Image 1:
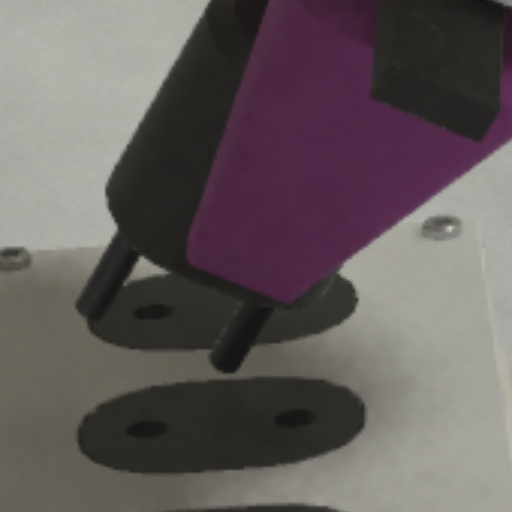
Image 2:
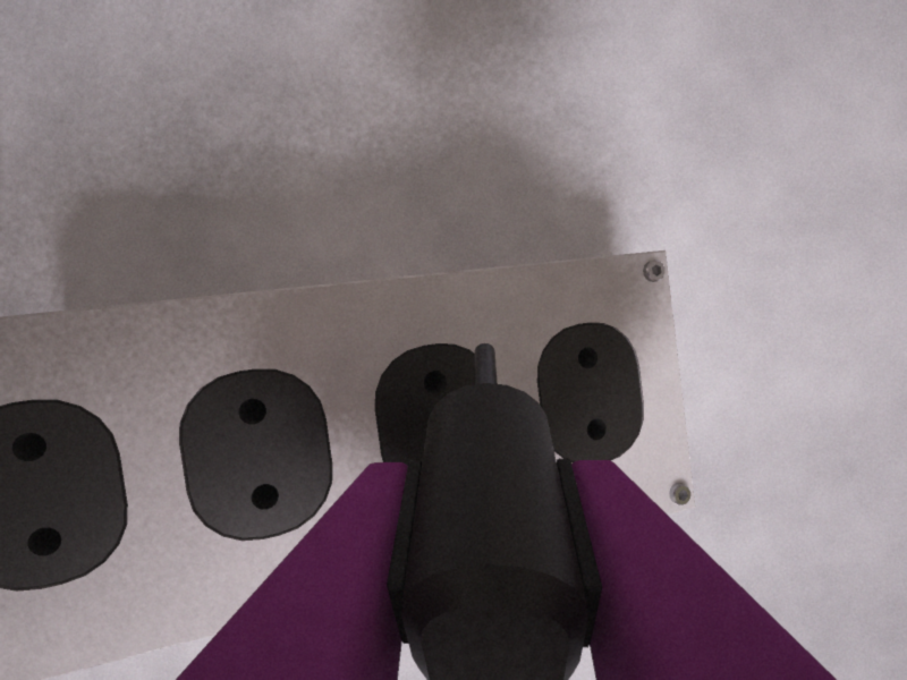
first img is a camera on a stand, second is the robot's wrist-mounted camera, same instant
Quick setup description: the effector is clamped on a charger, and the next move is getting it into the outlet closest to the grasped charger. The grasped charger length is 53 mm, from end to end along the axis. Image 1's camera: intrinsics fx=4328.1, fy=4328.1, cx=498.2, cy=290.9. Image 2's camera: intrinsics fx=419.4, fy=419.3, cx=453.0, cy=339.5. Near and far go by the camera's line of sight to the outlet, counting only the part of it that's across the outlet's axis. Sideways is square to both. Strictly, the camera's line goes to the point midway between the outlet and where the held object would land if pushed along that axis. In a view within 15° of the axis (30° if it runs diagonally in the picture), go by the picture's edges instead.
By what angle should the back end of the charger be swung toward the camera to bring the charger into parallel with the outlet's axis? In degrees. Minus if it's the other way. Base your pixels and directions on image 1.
-22
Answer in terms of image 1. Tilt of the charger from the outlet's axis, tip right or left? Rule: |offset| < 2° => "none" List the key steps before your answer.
Tip at (155, 338)
10 mm back along its center line: (187, 285)
If it were straight, that would be at (149, 266)
The difference has a component of 36.4 px right
At about 7.76 px/mm, that's 36.4 / 7.76 = 4.7 mm
Its back end leans asin(4.7 / 10) = 28° that way, so its tip points left
Answer: left
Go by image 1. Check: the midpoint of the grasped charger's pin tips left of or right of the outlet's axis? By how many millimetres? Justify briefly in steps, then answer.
Tip at (155, 338), outlet at (221, 423)
Gap along the axis ≈ 8.6 mm
Pushed straight in, it lands at (161, 398)
Its miss has a component of 57.8 px left
Scale that way ≈ 7.71 px/mm
Offset = 57.8 / 7.71 = 7.5 mm
Answer: left, 7.5 mm
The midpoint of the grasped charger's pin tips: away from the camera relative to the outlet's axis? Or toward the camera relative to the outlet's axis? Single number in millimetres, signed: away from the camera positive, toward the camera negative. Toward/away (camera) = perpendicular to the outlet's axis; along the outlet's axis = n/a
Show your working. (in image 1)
Image 1: tip at (155, 338), outlet at (221, 423)
Image 2: tip at (485, 386), outlet at (440, 421)
Let g be the gap along the axis, d the offset away from image 1's camera, and s the offset to the right in image 1
s ≈ -7.5 mm
In image 1 it looks 11.9 mm out along the axis: 0.92 g + 0.39 d = 11.9
In image 2 it looks -12.6 mm across the axis (down is positive): -0.82 d + 0.57 s = -12.6
Solving: g = 8.6 mm, d = 10.2 mm
Answer: +10.2
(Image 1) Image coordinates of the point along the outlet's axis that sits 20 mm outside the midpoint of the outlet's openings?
(209, 279)
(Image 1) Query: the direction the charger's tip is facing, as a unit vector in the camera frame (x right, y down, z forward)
[-0.45, 0.69, 0.57]
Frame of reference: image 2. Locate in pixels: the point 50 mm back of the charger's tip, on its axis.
(494, 634)
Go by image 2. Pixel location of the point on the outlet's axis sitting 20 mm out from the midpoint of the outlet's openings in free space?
(460, 440)
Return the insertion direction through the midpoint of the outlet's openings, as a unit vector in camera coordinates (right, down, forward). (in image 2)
[-0.22, 0.00, 0.97]
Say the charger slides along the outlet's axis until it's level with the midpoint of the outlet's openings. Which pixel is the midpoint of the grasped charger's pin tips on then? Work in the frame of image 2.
(475, 382)
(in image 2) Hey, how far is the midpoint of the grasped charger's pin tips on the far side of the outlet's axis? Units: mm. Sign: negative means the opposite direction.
+2.5
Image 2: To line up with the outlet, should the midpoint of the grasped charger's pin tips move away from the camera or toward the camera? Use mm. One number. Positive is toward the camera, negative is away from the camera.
+2.5
